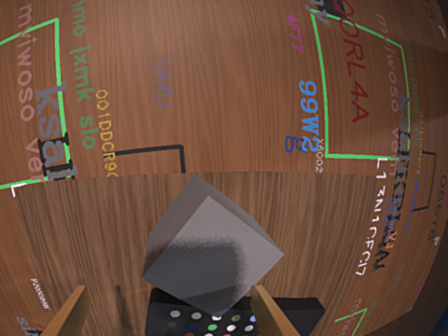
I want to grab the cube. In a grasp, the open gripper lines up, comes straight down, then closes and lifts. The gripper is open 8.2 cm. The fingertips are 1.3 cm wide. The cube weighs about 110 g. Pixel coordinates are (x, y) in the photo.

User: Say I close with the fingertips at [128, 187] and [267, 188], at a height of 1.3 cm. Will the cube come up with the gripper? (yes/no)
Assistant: no
